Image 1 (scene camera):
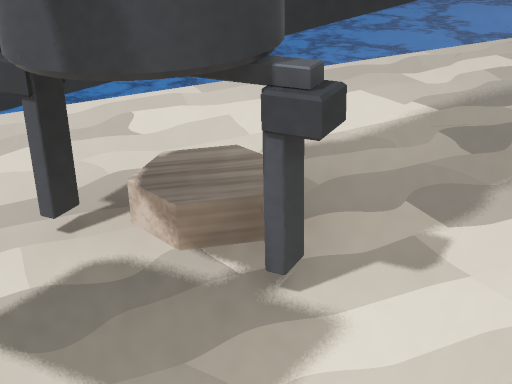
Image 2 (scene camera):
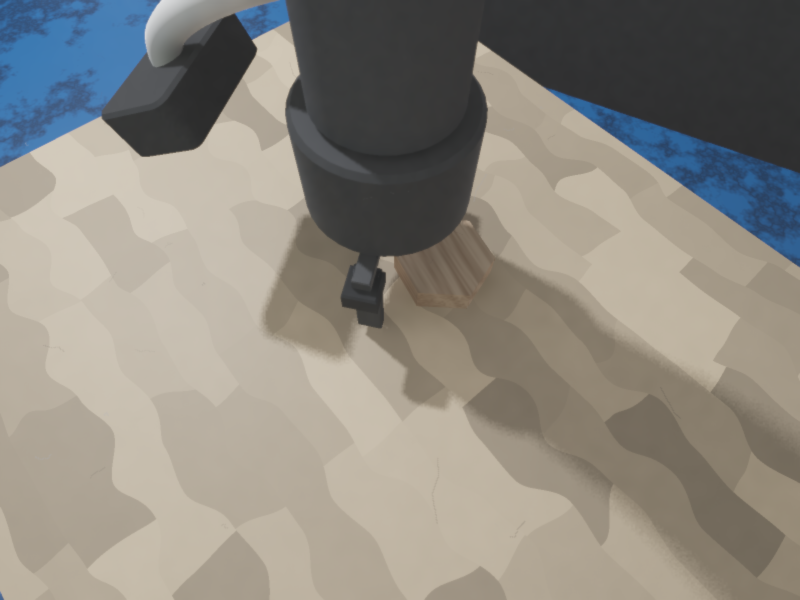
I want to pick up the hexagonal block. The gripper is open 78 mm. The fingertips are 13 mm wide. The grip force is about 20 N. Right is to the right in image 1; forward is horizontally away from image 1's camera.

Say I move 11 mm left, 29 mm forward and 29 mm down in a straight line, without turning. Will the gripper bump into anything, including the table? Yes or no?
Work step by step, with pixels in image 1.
Path of the gripper's tip: (163, 234) to (147, 267)
Height above the table: 7 mm to -22 mm
After 12 mm, a finger hits the table at (42, 224).
Answer: Yes
